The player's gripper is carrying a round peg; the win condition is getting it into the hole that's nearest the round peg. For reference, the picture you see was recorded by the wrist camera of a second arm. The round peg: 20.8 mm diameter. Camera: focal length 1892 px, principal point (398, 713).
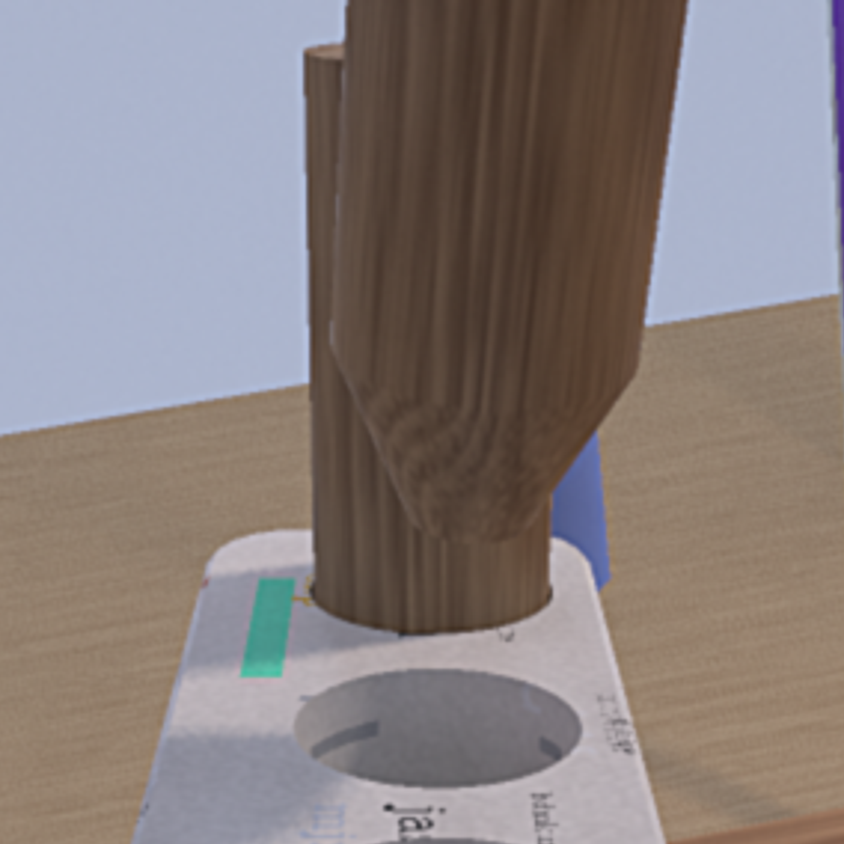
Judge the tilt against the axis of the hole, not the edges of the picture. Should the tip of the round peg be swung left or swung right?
It should be swung right.

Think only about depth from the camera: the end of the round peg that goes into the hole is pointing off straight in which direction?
Away from the camera

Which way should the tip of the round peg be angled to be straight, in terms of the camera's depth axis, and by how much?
Toward the camera, 7°

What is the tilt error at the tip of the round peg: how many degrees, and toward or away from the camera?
7° away from the camera

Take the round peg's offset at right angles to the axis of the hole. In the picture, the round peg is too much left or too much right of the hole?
Too much right

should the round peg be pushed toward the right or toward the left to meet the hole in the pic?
toward the left

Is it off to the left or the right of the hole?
right
